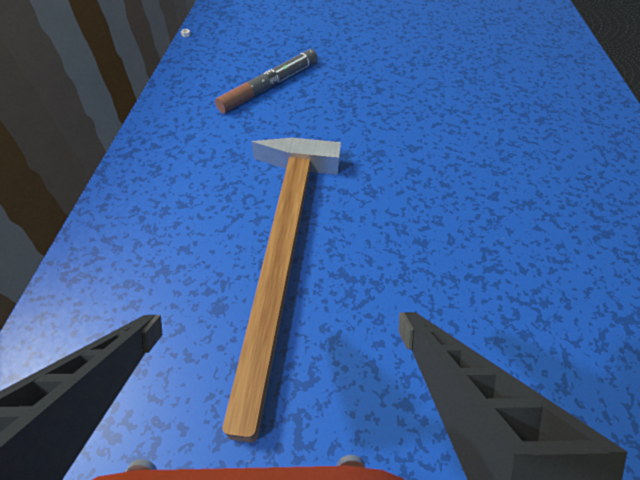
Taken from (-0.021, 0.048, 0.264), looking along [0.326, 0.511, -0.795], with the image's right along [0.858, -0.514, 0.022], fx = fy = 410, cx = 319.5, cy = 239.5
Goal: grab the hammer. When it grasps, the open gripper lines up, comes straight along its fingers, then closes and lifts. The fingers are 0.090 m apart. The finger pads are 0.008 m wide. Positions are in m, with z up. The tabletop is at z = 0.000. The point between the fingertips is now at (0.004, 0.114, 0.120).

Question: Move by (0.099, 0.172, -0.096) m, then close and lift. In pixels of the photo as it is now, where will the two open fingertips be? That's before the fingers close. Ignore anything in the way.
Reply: (243, 160) and (348, 161)

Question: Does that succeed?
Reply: No
